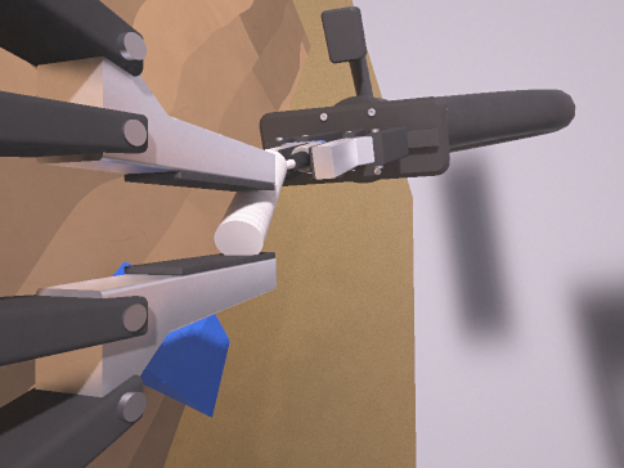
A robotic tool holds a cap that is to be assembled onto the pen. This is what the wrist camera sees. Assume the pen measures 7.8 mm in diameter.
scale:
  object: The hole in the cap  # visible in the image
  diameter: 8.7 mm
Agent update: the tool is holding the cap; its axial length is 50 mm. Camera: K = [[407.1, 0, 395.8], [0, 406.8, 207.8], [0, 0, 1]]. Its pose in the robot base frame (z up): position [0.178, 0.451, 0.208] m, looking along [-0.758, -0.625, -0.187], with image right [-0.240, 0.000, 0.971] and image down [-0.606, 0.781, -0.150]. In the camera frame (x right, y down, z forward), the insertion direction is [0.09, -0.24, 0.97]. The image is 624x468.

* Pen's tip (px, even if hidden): [282, 167]
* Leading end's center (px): [270, 165]
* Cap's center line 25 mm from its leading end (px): [257, 196]
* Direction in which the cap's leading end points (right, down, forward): [-0.10, -0.49, 0.87]
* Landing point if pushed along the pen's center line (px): [281, 161]
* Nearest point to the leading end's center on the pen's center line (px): [270, 171]
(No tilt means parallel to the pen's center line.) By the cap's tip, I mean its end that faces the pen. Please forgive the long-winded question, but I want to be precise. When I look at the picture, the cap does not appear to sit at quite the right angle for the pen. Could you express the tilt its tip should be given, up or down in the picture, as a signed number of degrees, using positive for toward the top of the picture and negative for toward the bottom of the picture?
-19°
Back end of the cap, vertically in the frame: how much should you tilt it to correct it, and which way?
19°, up
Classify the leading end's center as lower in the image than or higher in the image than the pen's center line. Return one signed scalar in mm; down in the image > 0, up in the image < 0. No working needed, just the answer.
-2.2
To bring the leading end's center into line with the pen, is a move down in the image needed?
Yes
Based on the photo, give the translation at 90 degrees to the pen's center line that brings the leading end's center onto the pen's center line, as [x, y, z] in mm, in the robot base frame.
[-1.8, 1.5, -0.4]
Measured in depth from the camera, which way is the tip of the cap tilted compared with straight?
Away from the camera
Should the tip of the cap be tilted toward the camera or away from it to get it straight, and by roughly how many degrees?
Toward the camera, 5°
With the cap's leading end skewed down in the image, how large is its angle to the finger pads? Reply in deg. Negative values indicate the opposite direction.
-31
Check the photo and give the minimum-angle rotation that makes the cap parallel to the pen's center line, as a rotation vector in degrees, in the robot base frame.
[-5, 5, -18]
